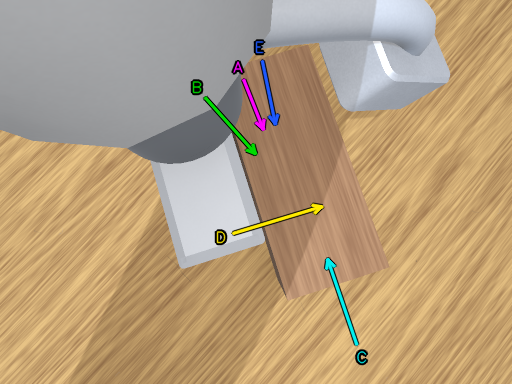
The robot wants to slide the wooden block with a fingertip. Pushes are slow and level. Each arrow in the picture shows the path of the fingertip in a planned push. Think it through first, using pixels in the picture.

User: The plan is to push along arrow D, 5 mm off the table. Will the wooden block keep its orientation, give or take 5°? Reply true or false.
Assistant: Center of mass: (290, 178)
Path: (233, 233) to (321, 206)
Looking along the push, its line passes 21 mm right of the center of mass.
Pushing on the right turns it counterclockwise.
Answer: false
